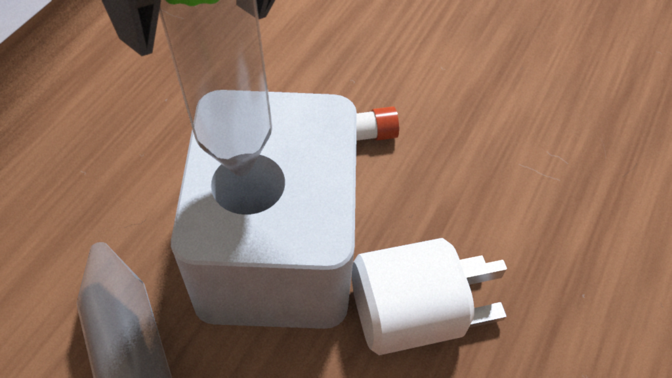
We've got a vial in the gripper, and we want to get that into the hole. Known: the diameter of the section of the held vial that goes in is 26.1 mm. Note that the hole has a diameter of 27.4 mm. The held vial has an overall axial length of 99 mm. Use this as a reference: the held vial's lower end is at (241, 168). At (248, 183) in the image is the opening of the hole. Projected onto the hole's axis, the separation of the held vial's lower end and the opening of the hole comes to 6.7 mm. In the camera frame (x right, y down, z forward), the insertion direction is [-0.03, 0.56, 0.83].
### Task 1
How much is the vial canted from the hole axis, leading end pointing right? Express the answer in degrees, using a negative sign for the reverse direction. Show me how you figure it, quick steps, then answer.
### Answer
Leading end at (241, 168)
50 mm back along its center line: (221, 71)
If it were straight, that would be at (227, 73)
The difference has a component of 5.1 px left
At about 3.36 px/mm, that's 5.1 / 3.36 = 1.5 mm
Its back end leans asin(1.5 / 50) = 2° that way, so its leading end points right
So: 2

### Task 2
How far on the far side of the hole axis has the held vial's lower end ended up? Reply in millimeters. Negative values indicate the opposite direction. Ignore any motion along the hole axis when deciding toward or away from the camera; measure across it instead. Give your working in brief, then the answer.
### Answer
Leading end at (241, 168), hole at (248, 183)
Gap along the axis ≈ 6.7 mm
Pushed straight in, it lands at (243, 179)
Its miss has a component of 4.5 px to the far side
Scale that way ≈ 2.22 px/mm
Offset = 4.5 / 2.22 = 2.0 mm
So: 2.0

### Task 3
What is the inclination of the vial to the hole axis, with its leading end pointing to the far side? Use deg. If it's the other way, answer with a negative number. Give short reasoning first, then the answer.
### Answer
Leading end at (241, 168)
50 mm back along its center line: (221, 71)
If it were straight, that would be at (227, 73)
The difference has a component of 2.3 px to the far side
At about 2.44 px/mm, that's 2.3 / 2.44 = 0.9 mm
Its back end leans asin(0.9 / 50) = 1° that way, so its leading end points to the near side
So: -1

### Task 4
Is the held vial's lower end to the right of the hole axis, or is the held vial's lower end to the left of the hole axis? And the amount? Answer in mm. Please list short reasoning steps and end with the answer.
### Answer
Leading end at (241, 168), hole at (248, 183)
Gap along the axis ≈ 6.7 mm
Pushed straight in, it lands at (243, 179)
Its miss has a component of 4.2 px left
Scale that way ≈ 2.72 px/mm
Offset = 4.2 / 2.72 = 1.5 mm
So: left, 1.5 mm

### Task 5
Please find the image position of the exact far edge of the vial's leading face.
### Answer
(240, 161)

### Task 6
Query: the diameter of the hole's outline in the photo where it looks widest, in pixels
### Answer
74 px

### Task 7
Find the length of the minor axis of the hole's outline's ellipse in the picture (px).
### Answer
61 px

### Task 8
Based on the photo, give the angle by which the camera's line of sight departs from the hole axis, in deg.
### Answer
34 degrees

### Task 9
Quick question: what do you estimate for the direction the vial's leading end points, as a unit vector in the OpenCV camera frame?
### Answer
[0.00, 0.57, 0.82]

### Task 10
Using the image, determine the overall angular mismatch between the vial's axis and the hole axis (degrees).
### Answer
2 degrees
